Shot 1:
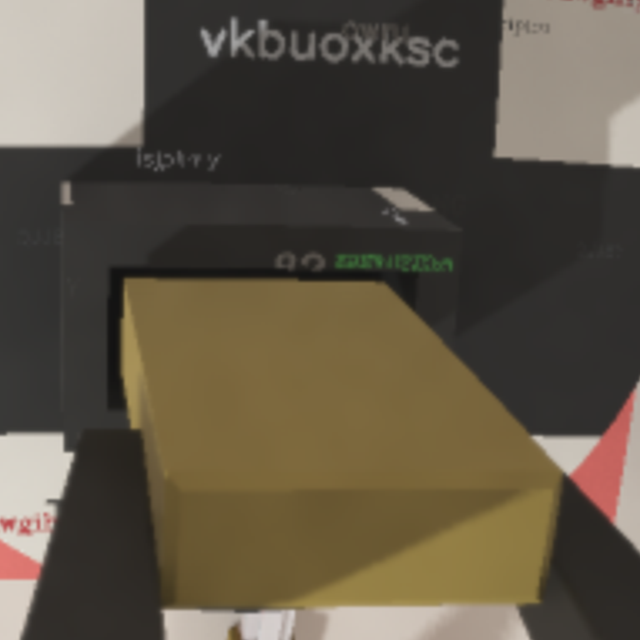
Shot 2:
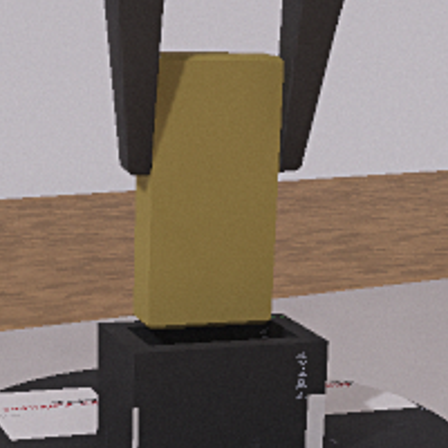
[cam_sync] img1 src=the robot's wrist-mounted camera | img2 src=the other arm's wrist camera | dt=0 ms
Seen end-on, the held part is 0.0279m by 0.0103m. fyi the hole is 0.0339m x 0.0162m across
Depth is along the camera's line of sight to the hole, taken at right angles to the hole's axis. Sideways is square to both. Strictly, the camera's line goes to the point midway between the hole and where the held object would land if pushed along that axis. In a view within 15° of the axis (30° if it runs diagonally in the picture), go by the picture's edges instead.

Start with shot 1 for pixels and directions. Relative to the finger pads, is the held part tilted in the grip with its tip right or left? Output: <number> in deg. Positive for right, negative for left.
-1
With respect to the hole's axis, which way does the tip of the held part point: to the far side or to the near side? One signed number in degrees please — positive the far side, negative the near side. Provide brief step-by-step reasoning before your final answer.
Tip at (252, 324)
50 mm back along its center line: (349, 510)
If it were straight, that would be at (349, 509)
The difference has a component of 0.5 px to the far side
At about 12.4 px/mm, that's 0.5 / 12.4 = 0.0 mm
Its tail end leans asin(0.0 / 50) = 0° that way
Final answer: 0
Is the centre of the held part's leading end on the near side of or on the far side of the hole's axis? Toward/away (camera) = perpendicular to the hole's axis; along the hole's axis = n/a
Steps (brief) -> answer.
Shot 1: tip at (252, 324), hole at (262, 340)
Shot 2: tip at (202, 321), hole at (212, 331)
Let g be the gap along the axis, d the offset away from shot 1's camera, and s the offset to the right in shot 1
s ≈ -0.1 mm
In shot 1 it looks -2.1 mm out along the axis: 0.31 g + 0.95 d = -2.1
In shot 2 it looks 2.1 mm out along the axis: 0.97 g - 0.16 d + 0.19 s = 2.1
Solving: g = 1.7 mm, d = -2.8 mm
Final answer: Near side
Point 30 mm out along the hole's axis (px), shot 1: (312, 436)
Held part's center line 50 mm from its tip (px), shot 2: (210, 84)
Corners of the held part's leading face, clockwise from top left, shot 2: (138, 320), (250, 314), (265, 323), (151, 329)
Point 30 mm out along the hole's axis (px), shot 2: (217, 192)
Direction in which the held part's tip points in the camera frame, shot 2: [-0.04, 0.94, 0.32]
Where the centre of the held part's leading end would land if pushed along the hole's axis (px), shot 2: (201, 329)
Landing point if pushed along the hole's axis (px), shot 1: (250, 319)
